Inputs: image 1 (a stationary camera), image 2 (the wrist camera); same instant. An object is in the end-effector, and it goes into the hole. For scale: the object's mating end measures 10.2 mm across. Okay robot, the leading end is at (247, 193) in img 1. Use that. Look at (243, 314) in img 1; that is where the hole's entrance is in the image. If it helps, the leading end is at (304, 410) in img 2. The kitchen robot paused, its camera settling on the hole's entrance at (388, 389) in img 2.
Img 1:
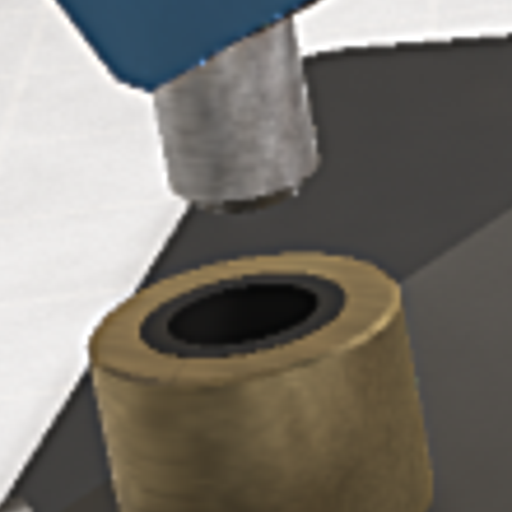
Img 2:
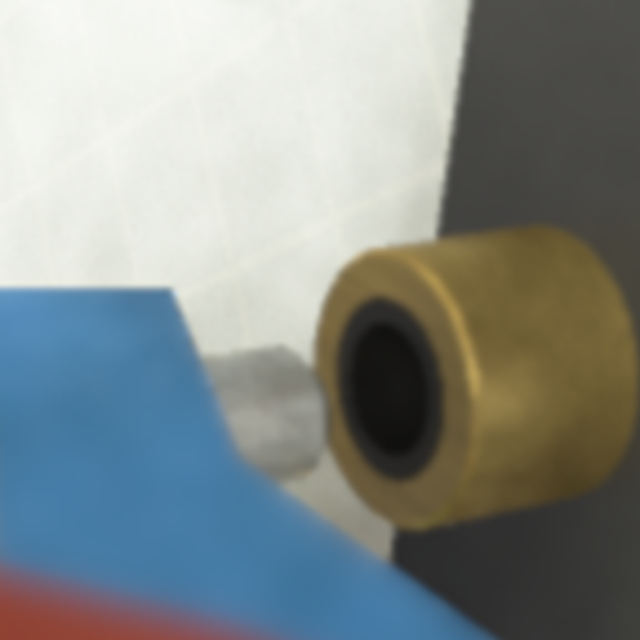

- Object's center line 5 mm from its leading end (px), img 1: (235, 124)
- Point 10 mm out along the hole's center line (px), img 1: (218, 179)
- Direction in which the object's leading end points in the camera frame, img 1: [0.13, 0.93, 0.34]
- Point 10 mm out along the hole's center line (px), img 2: (277, 408)
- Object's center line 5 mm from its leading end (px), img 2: (246, 420)
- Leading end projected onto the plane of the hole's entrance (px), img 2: (404, 393)
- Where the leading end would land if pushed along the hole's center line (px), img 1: (270, 314)
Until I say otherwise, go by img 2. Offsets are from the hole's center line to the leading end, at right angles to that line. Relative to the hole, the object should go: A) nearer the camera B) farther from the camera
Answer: B
